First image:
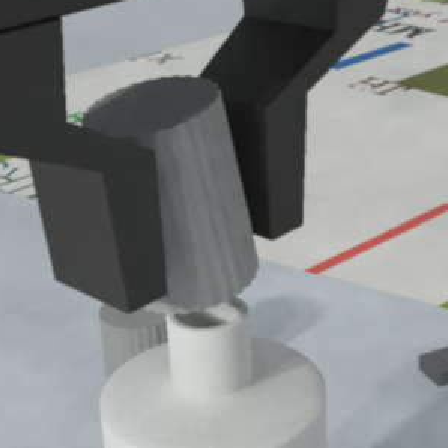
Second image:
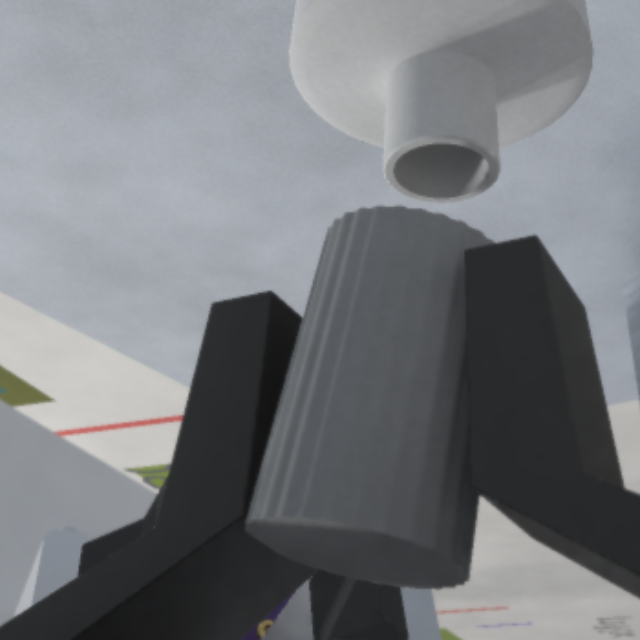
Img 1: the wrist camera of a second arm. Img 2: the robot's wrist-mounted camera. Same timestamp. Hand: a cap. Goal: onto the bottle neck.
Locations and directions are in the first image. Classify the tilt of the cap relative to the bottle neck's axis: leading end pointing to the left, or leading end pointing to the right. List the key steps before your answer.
Leading end at [194, 275]
20 mm back along its center line: [165, 161]
If it were straight, that would be at [185, 154]
The difference has a component of 20.9 px to the left
At about 6.84 px/mm, that's 20.9 / 6.84 = 3.1 mm
Its back end leans asin(3.1 / 20) = 9° that way, so its leading end points to the right
=> Right
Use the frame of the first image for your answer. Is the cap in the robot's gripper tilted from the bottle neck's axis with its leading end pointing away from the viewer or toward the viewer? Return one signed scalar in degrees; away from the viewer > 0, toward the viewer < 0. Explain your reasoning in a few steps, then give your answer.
If it were straight, the cap would be seen about 63° from end-on
It's seen about 59° from end-on
Its back end leans 63 - 59 = 4° toward the viewer, so its leading end points away from the viewer
=> 4
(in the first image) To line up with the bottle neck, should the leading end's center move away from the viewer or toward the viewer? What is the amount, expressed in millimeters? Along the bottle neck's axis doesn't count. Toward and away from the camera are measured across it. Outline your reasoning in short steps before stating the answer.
The first image: leading end at [194, 275], bottle neck at [207, 310]
The second image: leading end at [416, 255], bottle neck at [441, 171]
Let g be the gap along the axis, d the offset away from the first image's camera, and s the offset to the right in the first image
s ≈ -1.5 mm
In the first image it looks 5.5 mm out along the axis: 0.88 g + 0.48 d = 5.5
In the second image it looks 9.0 mm out along the axis: 0.83 g - 0.52 d + 0.19 s = 9.0
Solving: g = 8.5 mm, d = -4.2 mm
=> 4.2 mm away
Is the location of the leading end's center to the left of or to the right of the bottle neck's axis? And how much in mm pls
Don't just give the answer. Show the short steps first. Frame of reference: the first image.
Leading end at [194, 275], bottle neck at [207, 310]
Gap along the axis ≈ 8.6 mm
Pushed straight on, it lands at [198, 324]
Its miss has a component of 9.5 px to the left
Scale that way ≈ 6.29 px/mm
Offset = 9.5 / 6.29 = 1.5 mm
=> 1.5 mm left
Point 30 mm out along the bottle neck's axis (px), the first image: [194, 135]
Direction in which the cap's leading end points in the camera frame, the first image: [0.19, 0.86, 0.47]
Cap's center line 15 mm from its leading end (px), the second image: [388, 393]
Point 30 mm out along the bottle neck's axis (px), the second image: [443, 451]
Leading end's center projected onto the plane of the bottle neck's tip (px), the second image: [417, 188]
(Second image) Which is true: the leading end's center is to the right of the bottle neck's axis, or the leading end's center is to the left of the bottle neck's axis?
Left
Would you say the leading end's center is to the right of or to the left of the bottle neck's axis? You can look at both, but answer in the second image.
Left
